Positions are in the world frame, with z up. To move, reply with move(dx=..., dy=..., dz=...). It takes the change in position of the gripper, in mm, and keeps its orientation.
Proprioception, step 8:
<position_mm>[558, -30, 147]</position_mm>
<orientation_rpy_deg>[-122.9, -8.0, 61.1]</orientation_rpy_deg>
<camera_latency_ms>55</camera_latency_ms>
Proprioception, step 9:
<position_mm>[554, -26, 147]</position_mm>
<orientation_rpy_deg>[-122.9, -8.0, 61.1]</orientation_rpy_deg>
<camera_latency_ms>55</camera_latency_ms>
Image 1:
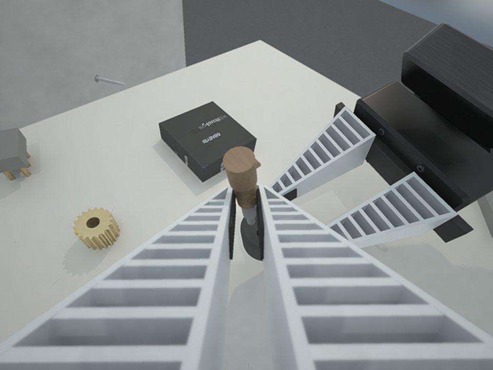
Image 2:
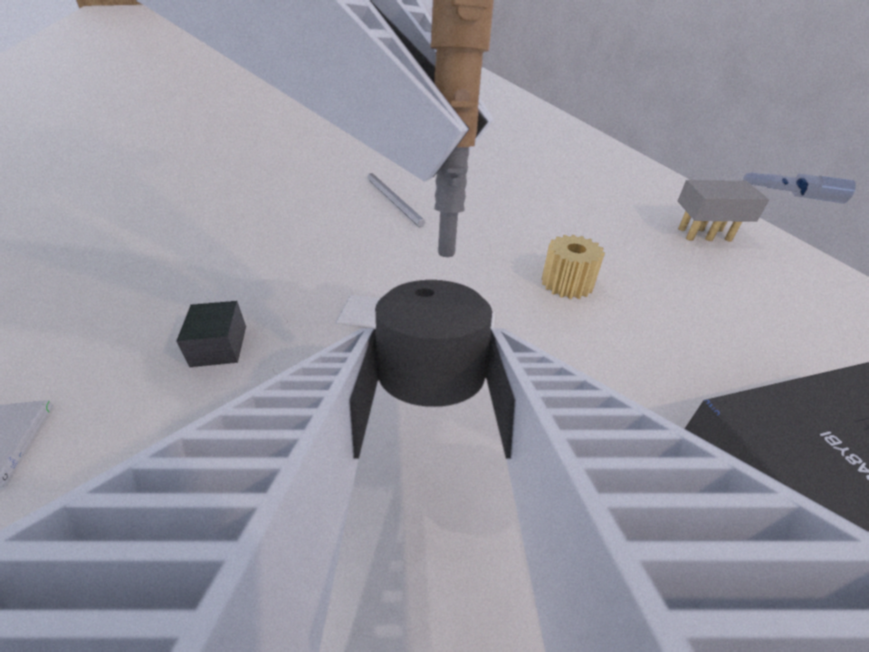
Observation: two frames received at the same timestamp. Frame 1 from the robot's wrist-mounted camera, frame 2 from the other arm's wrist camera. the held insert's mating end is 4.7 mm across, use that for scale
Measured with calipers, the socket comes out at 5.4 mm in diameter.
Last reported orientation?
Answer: [-122.9, -8.0, 61.1]

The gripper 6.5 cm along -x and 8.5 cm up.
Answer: move(dx=-65, dy=0, dz=85)

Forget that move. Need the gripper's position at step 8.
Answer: [558, -30, 147]
